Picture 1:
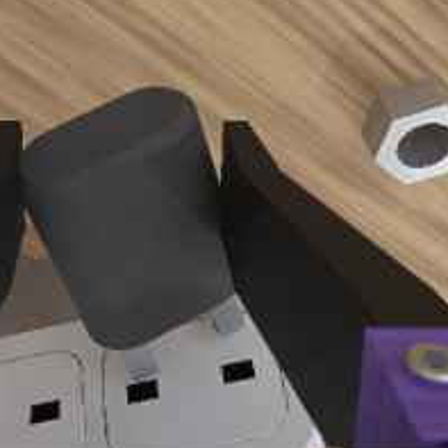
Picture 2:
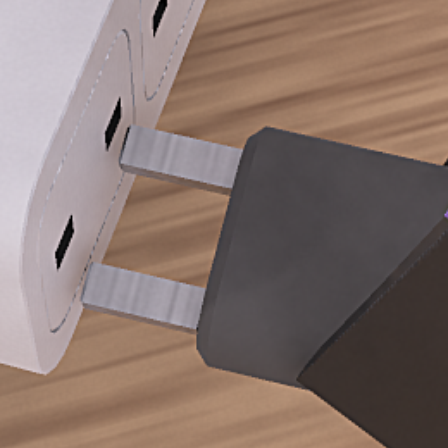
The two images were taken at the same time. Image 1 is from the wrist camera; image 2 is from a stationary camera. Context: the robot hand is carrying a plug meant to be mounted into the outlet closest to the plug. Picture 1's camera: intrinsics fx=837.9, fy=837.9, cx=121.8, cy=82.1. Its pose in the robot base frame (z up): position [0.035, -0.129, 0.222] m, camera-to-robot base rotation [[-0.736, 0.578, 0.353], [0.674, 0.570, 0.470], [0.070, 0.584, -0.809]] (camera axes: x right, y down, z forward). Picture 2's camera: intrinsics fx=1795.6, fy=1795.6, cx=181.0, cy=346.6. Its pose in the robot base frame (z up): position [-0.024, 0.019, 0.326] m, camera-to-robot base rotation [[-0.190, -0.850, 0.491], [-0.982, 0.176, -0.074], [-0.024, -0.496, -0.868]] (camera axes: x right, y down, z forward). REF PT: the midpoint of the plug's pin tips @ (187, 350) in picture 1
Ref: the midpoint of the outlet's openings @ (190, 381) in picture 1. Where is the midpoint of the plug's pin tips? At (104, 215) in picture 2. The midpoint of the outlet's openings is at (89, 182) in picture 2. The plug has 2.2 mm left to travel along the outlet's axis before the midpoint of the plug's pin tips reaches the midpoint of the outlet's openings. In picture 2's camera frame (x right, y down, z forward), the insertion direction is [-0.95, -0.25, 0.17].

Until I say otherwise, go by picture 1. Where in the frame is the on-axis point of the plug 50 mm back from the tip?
(125, 194)
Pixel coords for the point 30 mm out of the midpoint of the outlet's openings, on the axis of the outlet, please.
(161, 297)
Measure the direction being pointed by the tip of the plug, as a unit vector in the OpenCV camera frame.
[0.29, 0.79, 0.54]
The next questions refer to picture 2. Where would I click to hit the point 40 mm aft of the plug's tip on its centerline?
(366, 276)
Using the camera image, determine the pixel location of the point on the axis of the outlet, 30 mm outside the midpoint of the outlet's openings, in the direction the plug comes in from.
(286, 231)
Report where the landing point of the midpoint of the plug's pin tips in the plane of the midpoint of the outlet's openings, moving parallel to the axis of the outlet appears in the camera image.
(90, 211)
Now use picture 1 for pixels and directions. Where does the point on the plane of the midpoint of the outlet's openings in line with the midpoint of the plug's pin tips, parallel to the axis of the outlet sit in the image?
(189, 356)
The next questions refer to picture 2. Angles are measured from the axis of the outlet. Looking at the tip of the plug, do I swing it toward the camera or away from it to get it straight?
Away
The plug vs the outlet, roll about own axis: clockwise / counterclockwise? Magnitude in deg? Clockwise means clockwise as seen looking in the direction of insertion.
counterclockwise, 17°
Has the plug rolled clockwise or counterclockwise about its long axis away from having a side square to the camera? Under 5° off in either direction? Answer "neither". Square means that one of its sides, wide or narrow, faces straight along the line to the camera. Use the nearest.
clockwise
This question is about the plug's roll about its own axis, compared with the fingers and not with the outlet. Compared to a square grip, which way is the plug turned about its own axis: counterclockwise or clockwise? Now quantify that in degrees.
counterclockwise, 21°
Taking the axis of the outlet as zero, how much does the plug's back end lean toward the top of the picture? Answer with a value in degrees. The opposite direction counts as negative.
1
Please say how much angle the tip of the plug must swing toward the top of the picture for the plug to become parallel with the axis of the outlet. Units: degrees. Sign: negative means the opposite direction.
1
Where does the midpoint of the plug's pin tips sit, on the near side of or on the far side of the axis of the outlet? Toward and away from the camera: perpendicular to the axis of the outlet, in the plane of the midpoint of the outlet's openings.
far side
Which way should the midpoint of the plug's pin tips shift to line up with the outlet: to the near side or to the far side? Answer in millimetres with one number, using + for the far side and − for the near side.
-5.1
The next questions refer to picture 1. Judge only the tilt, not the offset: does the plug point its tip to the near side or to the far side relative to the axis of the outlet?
near side
